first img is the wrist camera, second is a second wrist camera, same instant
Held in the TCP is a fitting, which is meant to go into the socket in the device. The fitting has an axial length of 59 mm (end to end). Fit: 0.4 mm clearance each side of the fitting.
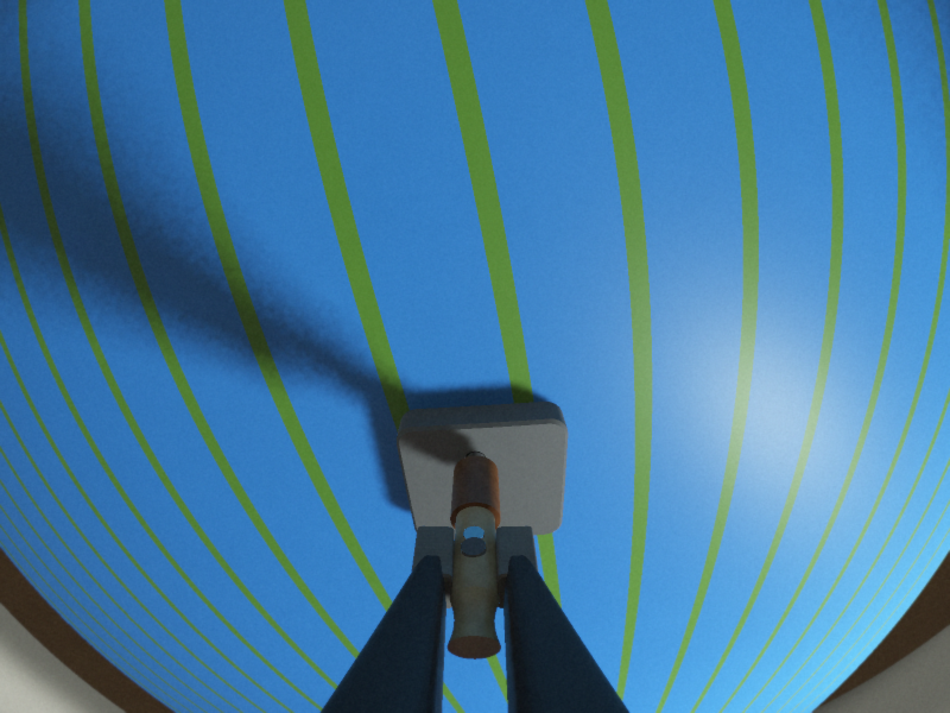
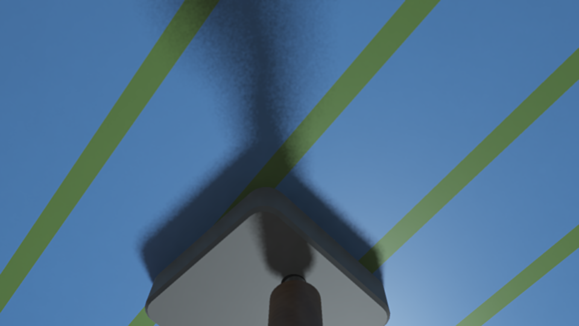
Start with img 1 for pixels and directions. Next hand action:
It's lined up and straight, so guide it straight in.
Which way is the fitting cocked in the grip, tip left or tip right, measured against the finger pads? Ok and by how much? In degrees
0°
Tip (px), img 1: (476, 459)
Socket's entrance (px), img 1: (475, 460)
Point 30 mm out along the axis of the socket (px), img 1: (475, 538)
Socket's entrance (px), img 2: (293, 284)
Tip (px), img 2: (295, 285)
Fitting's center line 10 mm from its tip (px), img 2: (295, 312)
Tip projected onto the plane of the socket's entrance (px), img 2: (295, 284)
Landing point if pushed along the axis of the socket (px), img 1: (476, 459)
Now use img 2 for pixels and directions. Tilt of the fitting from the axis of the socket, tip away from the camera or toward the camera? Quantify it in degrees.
Away, 1°
